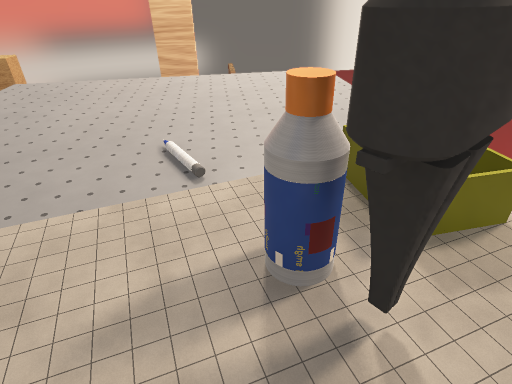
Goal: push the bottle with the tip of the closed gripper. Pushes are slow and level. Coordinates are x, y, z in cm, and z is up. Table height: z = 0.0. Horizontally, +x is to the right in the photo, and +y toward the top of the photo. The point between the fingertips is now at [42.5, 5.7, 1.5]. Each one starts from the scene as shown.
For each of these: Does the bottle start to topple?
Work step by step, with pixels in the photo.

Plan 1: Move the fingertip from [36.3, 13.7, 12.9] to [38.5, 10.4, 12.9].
Center of mass: [302, 196]
Path: [279, 88] to [321, 101]
The push is 12.9 cm up, and the edge of the base is 2.7 cm past the center of mass.
Tipping takes table friction over about 0.2, and most tables have more.
Answer: Yes.

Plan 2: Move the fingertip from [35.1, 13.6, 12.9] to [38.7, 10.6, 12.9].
Center of mass: [302, 196]
Path: [261, 89] to [323, 101]
The push is 12.9 cm up, and the edge of the base is 2.7 cm past the center of mass.
Tipping takes table friction over about 0.2, and most tables have more.
Answer: Yes.
